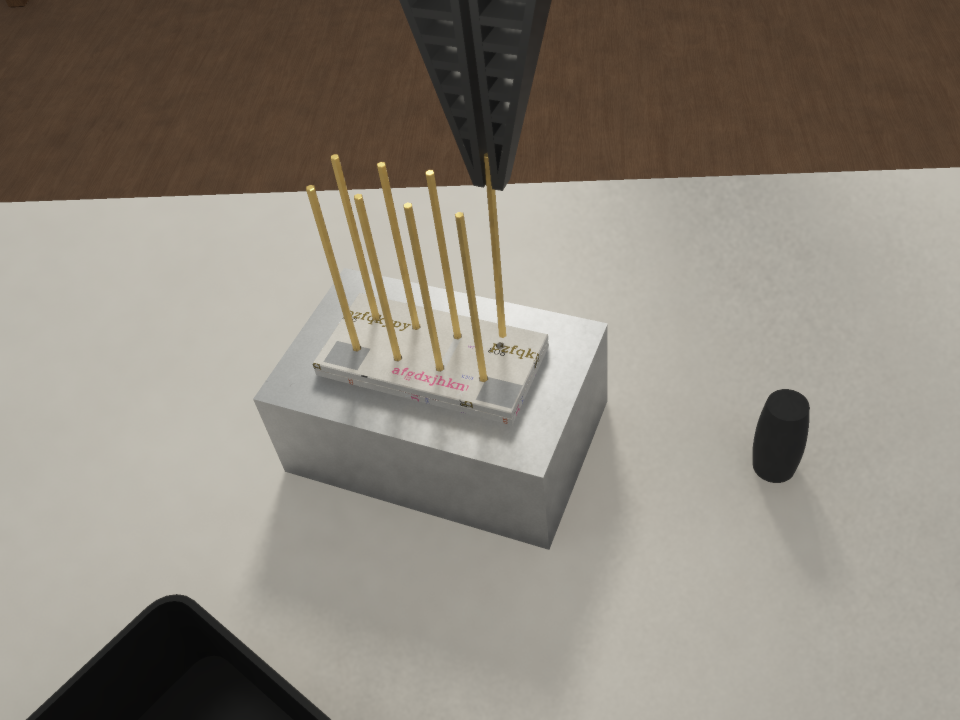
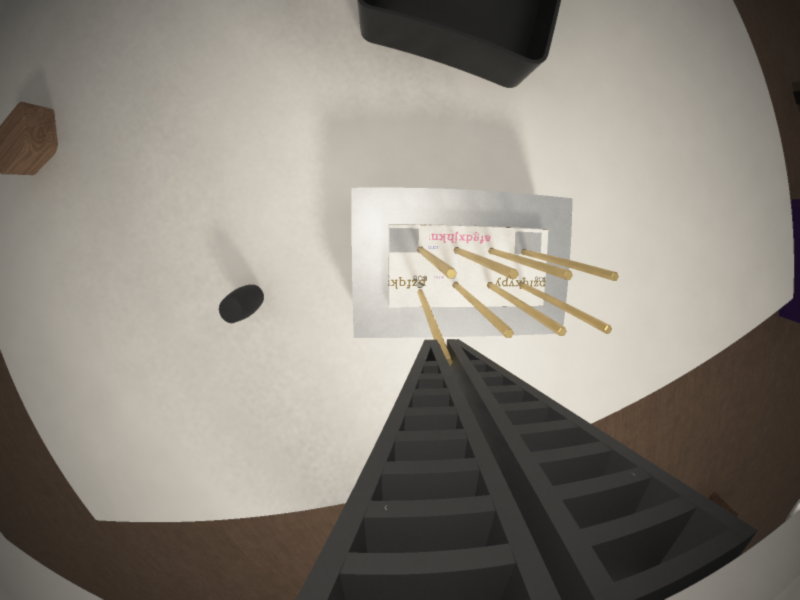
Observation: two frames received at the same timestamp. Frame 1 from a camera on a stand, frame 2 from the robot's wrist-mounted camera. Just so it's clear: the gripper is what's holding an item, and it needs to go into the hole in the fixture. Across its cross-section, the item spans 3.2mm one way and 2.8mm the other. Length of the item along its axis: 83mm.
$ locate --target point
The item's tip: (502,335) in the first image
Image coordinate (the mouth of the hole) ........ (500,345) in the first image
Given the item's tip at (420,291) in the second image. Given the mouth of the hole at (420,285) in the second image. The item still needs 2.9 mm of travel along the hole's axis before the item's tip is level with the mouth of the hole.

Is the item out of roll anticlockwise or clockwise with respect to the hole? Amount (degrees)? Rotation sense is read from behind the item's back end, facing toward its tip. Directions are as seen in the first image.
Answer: Unclear from this view: probably between 13° clockwise and 24° anticlockwise. I'd look again from closer, or from another side.
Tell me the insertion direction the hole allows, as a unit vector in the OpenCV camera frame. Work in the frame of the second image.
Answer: [-0.05, -0.22, 0.97]
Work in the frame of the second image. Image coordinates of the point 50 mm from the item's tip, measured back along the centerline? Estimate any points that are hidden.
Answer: (432,323)
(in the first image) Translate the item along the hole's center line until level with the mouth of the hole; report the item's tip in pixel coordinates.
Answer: (503,340)
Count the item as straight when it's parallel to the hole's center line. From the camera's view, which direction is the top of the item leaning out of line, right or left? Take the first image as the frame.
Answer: Right
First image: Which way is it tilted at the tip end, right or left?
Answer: left
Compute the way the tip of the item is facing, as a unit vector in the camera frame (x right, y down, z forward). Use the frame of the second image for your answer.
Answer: [-0.03, -0.25, 0.97]
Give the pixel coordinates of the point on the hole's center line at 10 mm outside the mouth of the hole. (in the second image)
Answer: (422,288)
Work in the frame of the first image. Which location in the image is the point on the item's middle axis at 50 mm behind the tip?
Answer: (494,235)
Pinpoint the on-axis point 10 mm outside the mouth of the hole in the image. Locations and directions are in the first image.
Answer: (497,327)
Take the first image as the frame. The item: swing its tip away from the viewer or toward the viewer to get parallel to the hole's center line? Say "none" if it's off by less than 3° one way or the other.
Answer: none
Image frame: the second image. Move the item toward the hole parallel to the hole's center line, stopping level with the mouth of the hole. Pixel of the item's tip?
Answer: (419,290)
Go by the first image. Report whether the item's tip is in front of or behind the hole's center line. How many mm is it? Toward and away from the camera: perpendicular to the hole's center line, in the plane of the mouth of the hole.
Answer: behind, 2.5 mm
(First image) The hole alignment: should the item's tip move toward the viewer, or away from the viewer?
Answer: toward
